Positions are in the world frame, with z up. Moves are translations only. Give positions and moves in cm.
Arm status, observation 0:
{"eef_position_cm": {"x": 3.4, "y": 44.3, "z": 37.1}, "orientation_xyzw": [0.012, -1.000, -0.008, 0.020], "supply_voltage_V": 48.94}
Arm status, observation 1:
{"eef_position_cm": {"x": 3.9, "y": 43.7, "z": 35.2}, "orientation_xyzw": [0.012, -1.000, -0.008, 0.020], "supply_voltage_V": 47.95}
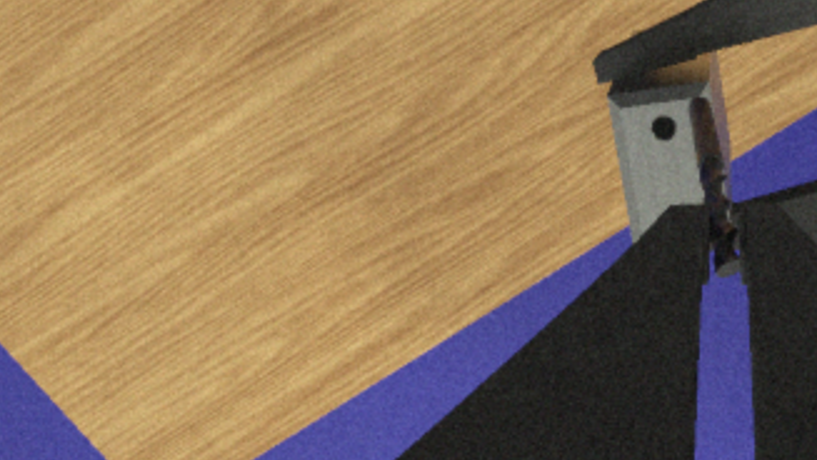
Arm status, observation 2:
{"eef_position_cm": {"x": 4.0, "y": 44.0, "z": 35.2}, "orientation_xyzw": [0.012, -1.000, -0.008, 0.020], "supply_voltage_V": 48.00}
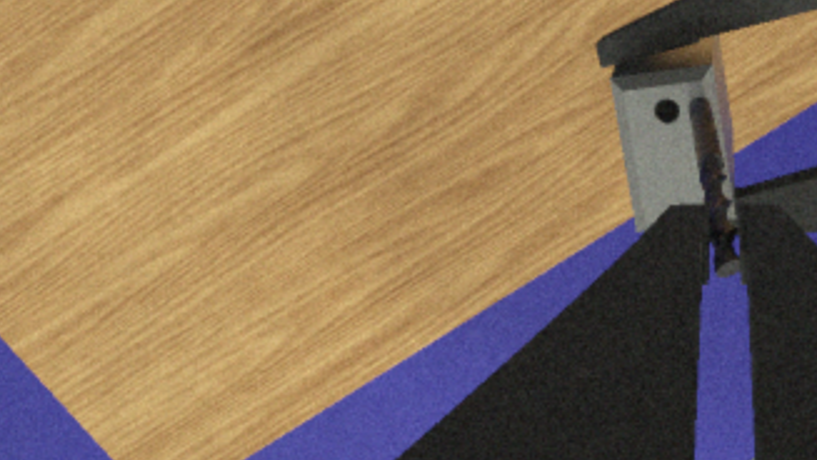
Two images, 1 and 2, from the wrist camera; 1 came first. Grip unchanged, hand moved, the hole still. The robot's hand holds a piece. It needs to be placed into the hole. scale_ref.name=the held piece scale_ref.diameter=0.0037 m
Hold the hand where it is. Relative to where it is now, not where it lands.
{"x": 0.0, "y": 0.0, "z": 0.0}
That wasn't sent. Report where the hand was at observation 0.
{"x": 3.4, "y": 44.3, "z": 37.1}
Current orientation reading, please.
[0.012, -1.000, -0.008, 0.020]
